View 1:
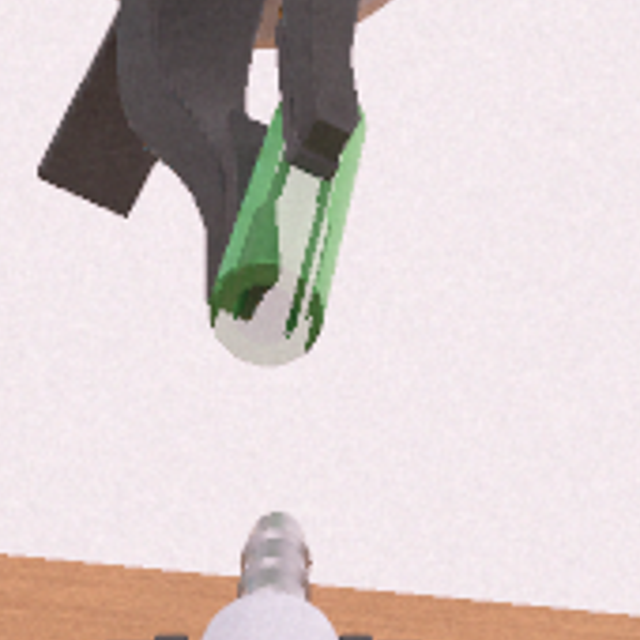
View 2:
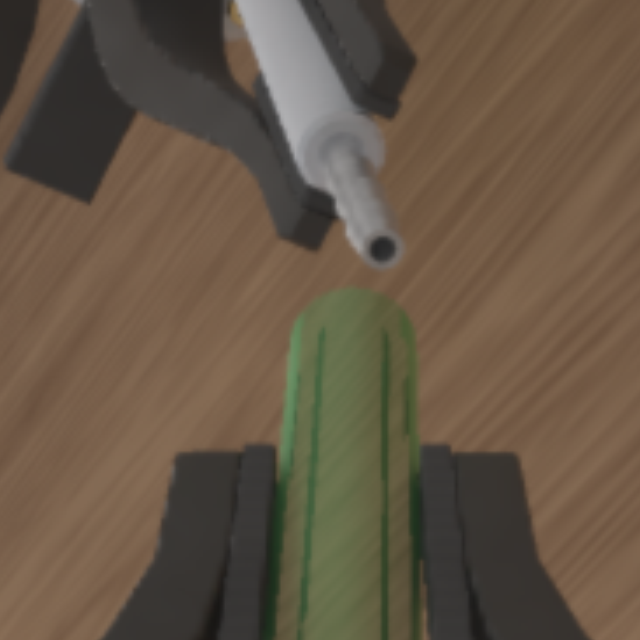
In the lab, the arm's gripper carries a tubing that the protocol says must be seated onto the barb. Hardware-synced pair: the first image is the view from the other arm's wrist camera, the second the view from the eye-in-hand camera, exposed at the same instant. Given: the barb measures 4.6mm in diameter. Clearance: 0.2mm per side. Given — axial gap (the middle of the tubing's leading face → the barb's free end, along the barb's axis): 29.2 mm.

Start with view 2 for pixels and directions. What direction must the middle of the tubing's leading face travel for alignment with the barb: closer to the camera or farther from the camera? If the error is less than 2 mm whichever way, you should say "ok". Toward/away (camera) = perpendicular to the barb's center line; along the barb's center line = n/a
farther
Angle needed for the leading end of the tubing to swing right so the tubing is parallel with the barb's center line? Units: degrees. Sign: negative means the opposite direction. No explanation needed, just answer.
-9
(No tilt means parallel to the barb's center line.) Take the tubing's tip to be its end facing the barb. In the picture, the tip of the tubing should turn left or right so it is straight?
left
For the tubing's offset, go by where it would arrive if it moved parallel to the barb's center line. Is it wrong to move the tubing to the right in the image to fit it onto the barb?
No
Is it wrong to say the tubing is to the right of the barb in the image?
Yes
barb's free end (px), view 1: (277, 538)
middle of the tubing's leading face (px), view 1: (265, 314)
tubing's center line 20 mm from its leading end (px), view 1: (290, 228)
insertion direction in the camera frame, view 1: [0.01, 0.16, -0.99]
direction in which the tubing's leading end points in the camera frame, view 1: [-0.08, 0.30, -0.95]
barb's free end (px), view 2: (382, 249)
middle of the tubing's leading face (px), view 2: (353, 343)
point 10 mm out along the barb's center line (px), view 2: (403, 297)
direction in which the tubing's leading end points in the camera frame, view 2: [0.00, -0.27, 0.96]
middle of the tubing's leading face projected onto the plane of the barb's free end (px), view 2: (299, 195)
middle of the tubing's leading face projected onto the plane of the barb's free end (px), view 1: (255, 412)
